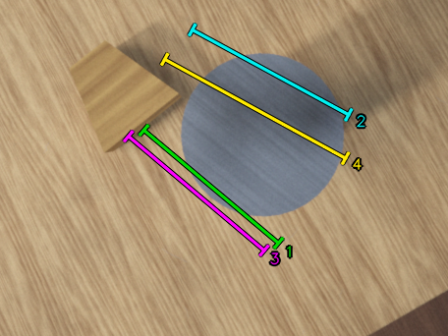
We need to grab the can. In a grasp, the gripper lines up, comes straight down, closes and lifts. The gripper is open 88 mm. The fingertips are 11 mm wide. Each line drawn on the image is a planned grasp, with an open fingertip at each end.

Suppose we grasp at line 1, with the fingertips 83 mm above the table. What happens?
It slips out as the fingers close.
